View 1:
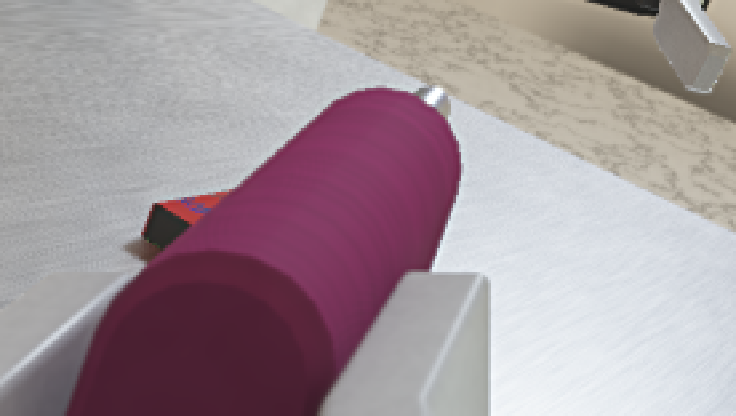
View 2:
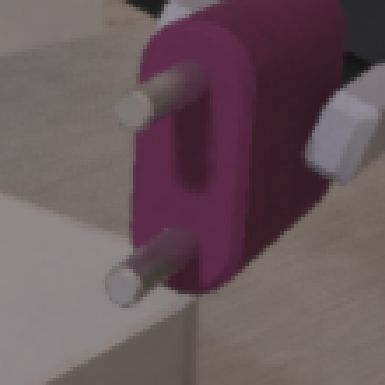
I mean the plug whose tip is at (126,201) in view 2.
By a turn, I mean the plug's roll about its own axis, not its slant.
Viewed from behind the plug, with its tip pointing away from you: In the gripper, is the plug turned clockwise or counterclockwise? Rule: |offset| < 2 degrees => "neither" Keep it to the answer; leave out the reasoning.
clockwise
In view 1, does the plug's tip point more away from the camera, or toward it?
away
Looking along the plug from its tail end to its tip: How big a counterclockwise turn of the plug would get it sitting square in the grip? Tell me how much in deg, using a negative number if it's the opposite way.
+19
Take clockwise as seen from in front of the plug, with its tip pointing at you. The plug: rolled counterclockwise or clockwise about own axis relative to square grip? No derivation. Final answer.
counterclockwise
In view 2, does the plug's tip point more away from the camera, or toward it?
toward
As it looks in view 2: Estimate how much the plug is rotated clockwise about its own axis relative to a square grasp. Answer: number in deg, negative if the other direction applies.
-19
